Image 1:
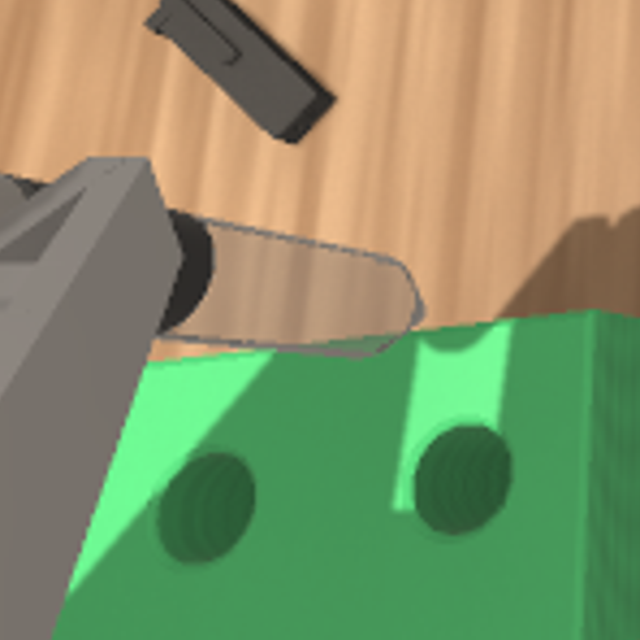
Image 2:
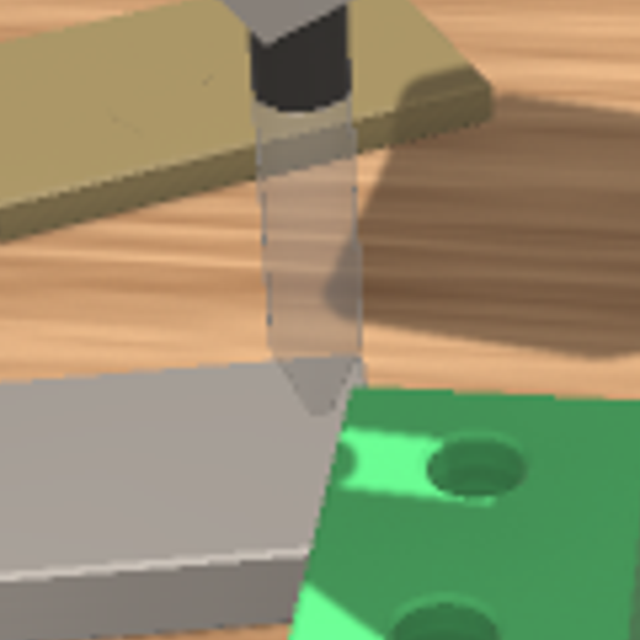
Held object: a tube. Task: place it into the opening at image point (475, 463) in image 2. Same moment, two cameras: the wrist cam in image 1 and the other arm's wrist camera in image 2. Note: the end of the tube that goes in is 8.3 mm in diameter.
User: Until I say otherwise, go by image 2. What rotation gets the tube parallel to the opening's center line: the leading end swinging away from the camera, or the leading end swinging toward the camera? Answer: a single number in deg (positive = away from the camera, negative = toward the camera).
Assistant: 0
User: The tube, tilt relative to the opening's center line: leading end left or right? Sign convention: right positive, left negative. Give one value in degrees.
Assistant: 0
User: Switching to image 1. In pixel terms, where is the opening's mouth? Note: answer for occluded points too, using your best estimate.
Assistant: [457, 478]
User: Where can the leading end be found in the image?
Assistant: [414, 313]
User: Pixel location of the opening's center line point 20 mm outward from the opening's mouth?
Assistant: [326, 484]
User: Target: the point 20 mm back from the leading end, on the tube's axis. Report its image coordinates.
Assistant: [275, 291]
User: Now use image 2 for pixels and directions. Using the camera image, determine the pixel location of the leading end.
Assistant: [320, 410]
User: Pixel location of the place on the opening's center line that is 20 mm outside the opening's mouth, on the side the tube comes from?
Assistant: [471, 278]
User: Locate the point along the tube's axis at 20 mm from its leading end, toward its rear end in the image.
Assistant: [309, 222]
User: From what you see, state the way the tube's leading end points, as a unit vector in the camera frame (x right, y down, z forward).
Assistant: [0.04, 0.86, 0.52]
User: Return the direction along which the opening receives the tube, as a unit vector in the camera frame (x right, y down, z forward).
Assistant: [0.04, 0.86, 0.52]
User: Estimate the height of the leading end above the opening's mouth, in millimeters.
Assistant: 6 mm
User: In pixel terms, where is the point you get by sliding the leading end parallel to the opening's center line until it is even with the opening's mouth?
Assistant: [323, 466]
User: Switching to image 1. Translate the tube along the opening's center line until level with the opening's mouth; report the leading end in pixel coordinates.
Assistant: [450, 318]
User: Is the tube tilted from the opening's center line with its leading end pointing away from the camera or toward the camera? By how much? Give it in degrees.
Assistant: 0°
